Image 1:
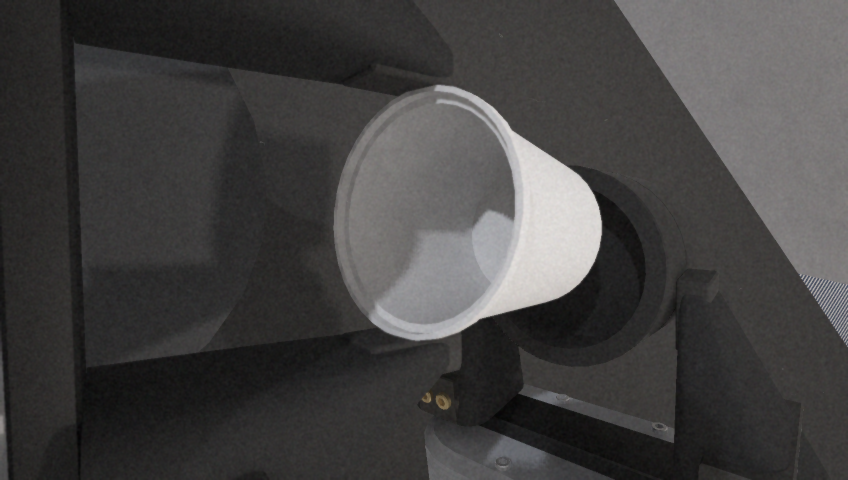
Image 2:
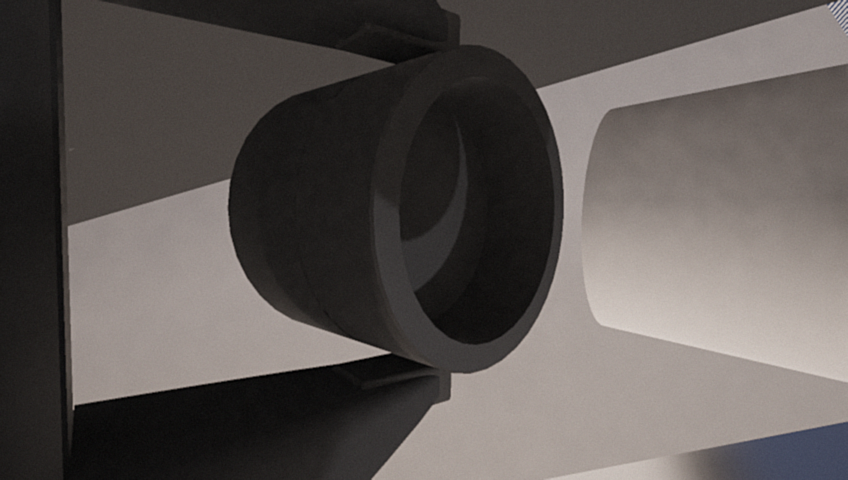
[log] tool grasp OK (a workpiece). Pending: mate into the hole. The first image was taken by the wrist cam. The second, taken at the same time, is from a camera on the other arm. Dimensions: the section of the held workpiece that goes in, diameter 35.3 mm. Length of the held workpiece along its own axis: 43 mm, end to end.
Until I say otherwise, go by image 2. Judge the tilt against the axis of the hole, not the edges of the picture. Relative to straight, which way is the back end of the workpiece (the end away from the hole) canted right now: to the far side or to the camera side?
Far side

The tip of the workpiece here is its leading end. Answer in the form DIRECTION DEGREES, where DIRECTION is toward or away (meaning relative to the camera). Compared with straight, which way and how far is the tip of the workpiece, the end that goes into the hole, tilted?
toward 6.0

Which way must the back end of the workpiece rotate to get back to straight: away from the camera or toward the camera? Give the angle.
Toward the camera, 6.0°

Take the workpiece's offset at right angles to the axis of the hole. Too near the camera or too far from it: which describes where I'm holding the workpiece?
Too far from it.
